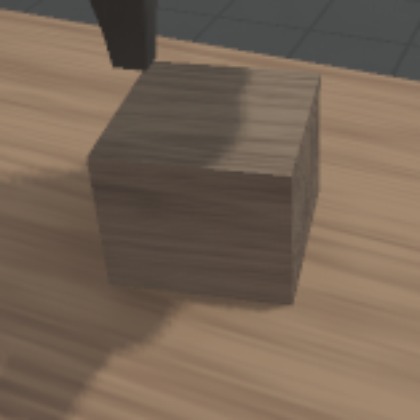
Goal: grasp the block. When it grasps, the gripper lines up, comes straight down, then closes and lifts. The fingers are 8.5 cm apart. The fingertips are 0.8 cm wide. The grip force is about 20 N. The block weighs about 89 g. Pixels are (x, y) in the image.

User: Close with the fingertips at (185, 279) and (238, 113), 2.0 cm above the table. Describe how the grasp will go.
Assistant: It's held firmly, and lifts cleanly.
